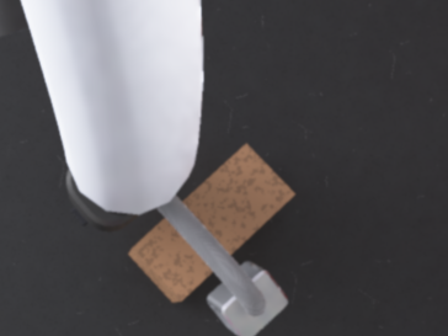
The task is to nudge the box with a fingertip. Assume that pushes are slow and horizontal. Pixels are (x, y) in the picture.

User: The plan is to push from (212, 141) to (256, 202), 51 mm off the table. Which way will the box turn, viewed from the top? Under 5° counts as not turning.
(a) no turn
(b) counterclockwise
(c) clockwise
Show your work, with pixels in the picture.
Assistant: In the picture, it goes mostly down.
The center of mass is at (208, 225). Projected to the push's height, it's at (212, 222).
The push's line passes right of the center of mass.
Pushing down, right of the center of mass, turns it clockwise.
Answer: c
